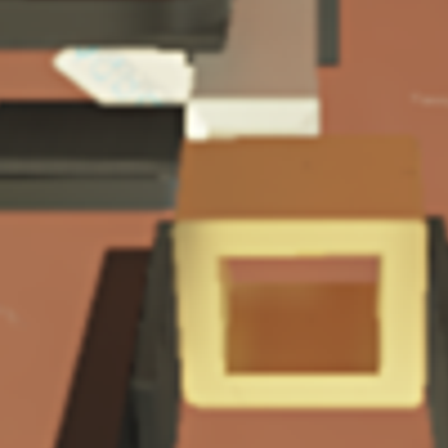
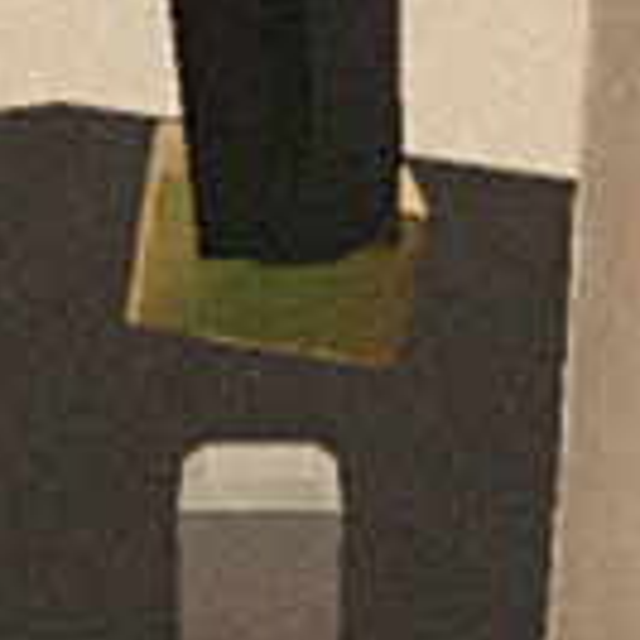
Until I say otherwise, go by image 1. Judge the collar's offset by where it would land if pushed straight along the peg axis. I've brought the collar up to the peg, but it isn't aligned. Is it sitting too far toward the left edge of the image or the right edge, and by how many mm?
The right edge, 5.1 mm
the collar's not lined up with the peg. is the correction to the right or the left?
to the left
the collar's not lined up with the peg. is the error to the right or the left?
to the right
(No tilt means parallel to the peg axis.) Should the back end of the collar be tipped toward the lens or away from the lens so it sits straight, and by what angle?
Toward the lens, 9.8°
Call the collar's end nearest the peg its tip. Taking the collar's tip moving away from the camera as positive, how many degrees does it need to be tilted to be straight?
9.8°
